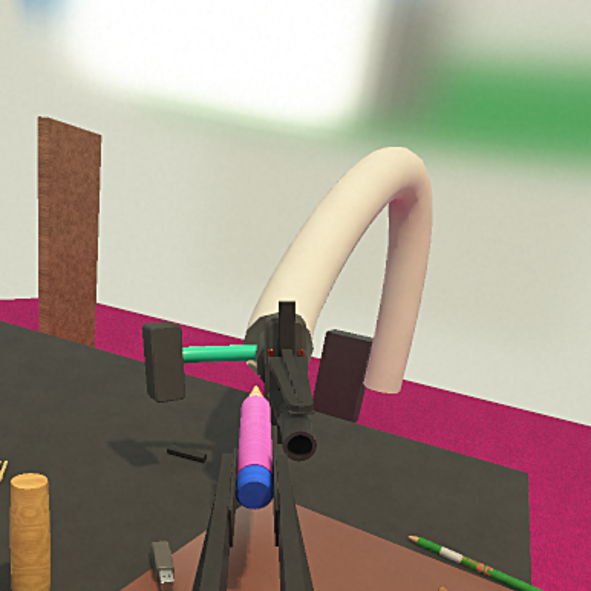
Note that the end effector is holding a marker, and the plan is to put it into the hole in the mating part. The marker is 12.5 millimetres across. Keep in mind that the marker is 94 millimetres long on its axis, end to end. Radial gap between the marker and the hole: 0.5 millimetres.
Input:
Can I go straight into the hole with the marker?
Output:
No. Shift the marker 17.5 mm right and 38.1 mm away from the camera. Then push it straight in.
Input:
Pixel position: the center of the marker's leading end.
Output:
(256, 387)
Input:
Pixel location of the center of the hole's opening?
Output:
(299, 446)
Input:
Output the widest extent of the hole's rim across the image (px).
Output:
26 px
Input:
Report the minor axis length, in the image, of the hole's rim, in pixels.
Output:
22 px
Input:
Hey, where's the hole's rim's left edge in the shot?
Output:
(287, 448)
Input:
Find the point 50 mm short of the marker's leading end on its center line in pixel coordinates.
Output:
(255, 434)
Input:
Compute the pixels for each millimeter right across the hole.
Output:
1.9
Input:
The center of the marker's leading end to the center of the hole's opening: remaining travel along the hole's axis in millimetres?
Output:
5.6 mm
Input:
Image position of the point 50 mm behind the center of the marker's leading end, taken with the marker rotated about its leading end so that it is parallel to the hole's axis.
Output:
(258, 433)
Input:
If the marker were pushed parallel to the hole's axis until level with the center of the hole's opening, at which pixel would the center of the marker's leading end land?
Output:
(255, 383)
